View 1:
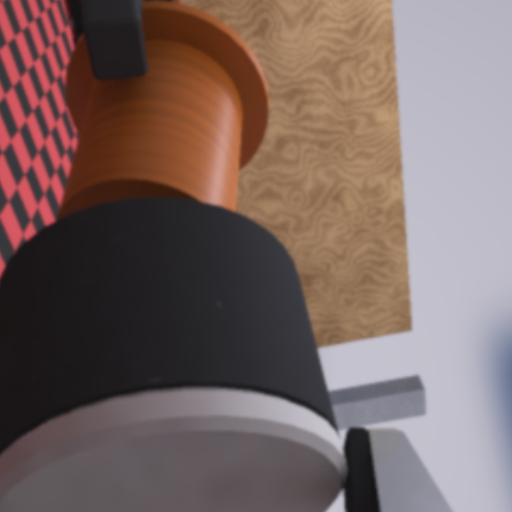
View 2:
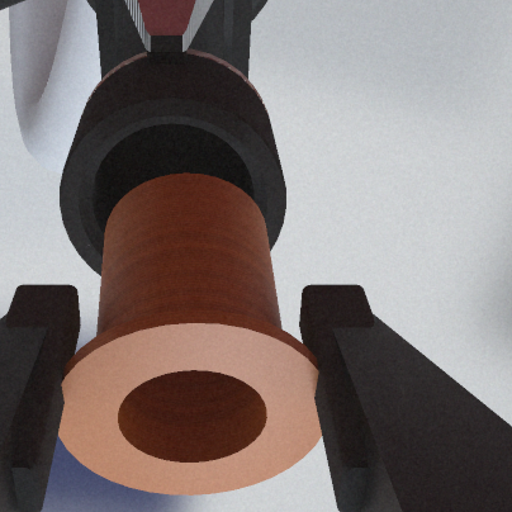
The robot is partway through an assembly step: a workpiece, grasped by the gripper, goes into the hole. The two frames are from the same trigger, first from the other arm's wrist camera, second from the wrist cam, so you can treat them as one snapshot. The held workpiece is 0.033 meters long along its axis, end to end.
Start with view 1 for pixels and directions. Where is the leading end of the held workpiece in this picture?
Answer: [144, 249]
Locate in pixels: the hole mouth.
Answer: [153, 309]
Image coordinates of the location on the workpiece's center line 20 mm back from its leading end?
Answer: [160, 155]
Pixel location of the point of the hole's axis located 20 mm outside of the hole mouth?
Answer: [142, 199]
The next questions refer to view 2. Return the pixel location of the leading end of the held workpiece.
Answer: [185, 240]
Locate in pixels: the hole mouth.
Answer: [173, 206]
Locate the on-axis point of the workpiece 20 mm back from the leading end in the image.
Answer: [189, 337]
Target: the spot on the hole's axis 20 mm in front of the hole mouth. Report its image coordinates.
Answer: [170, 269]
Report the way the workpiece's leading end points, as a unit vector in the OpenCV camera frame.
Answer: [-0.03, -0.68, 0.73]
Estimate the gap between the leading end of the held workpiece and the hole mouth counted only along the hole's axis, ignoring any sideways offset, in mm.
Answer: 12.4
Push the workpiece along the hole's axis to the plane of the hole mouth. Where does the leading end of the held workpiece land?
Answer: [186, 203]
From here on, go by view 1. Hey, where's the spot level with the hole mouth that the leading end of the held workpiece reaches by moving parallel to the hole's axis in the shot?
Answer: [152, 320]
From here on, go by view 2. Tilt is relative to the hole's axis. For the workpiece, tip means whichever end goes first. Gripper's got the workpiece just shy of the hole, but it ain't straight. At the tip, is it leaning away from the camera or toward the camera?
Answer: Toward
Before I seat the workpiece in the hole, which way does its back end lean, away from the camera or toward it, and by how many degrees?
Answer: Away from the camera, by 11 degrees.
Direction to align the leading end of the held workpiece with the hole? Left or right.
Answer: left
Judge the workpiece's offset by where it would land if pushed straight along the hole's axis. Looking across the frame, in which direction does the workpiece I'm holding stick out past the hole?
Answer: To the right.
